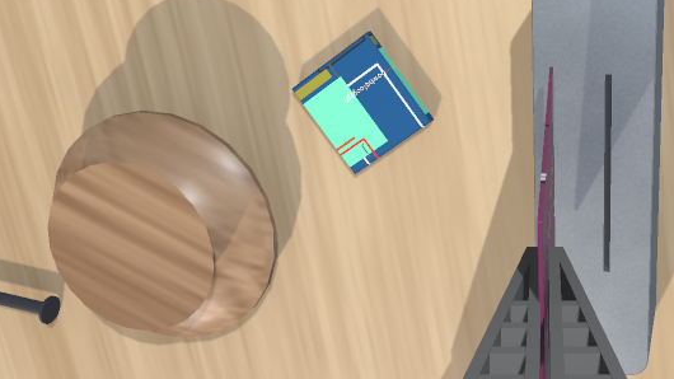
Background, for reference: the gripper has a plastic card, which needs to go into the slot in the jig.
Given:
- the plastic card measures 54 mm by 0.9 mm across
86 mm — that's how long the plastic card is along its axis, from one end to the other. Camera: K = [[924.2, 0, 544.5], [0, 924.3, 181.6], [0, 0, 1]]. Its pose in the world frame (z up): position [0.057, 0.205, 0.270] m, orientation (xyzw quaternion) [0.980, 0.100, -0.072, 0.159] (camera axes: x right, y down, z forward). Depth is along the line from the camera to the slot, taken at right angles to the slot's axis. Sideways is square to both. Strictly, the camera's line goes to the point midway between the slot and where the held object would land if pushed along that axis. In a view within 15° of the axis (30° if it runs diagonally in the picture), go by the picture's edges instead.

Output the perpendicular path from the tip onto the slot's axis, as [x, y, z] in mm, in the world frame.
[13.8, -2.3, 0.0]
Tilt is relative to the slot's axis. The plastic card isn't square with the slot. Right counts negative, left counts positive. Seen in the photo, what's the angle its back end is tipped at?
-10.1°
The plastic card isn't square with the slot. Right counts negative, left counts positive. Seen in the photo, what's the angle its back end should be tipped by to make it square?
10.1°
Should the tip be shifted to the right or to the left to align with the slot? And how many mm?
Right, 13.9 mm
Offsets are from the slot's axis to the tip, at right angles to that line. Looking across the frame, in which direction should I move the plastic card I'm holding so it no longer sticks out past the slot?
To the right.
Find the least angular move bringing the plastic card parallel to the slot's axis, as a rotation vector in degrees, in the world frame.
[-5, -9, 0]
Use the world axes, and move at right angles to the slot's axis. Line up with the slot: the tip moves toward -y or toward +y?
-y
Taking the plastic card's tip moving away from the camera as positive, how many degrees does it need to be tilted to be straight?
2.5°
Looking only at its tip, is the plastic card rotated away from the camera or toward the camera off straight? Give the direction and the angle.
Toward the camera, 2.5°
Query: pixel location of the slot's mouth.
[607, 176]
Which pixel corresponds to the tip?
[552, 167]
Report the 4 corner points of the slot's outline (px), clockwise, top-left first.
[605, 76], [611, 76], [609, 270], [603, 269]
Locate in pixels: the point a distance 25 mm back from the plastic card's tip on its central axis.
[550, 209]
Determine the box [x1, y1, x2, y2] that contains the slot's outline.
[603, 76, 611, 270]
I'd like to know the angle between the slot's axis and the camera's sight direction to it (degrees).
18.1°
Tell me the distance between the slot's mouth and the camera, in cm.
24.6 cm
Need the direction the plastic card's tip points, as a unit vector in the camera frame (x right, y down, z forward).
[0.03, -0.40, 0.91]
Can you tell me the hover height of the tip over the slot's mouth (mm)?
10.0 mm
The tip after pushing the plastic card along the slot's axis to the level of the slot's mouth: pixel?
[558, 157]
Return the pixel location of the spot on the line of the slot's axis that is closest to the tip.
[603, 187]
